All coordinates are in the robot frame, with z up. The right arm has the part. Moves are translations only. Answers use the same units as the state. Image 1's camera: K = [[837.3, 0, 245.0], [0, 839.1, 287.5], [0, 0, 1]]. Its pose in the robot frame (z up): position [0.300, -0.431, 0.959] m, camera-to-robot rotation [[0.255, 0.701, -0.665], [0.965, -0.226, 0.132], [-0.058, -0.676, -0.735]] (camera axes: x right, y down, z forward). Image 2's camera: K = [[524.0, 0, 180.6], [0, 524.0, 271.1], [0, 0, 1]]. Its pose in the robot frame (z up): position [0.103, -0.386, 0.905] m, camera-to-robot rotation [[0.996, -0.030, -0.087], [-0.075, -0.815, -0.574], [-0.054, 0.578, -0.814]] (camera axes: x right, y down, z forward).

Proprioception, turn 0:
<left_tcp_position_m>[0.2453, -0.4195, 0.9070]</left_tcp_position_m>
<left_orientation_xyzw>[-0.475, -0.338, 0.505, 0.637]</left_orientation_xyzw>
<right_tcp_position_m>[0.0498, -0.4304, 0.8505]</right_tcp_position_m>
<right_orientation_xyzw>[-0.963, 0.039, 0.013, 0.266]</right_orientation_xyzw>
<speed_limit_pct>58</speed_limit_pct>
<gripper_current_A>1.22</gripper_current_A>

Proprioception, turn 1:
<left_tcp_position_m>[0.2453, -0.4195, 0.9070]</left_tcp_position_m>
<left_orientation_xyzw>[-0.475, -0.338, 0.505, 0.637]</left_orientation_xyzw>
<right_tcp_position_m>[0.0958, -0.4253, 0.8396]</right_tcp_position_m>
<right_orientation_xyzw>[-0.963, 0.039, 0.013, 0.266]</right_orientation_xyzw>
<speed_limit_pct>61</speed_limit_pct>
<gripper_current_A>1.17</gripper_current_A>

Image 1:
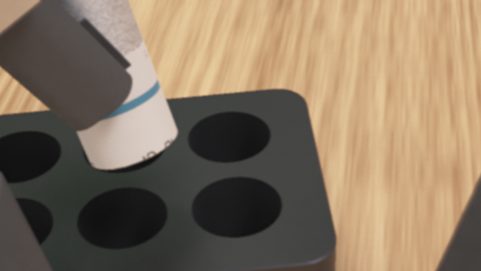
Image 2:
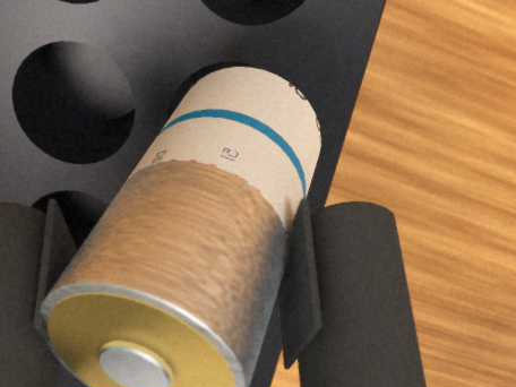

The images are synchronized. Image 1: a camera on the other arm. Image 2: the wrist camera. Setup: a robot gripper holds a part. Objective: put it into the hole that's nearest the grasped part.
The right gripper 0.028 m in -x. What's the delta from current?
[-0.0280, 0.0000, 0.0000]

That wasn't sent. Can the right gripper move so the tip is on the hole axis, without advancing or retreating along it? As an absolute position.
[0.0927, -0.4328, 0.8396]
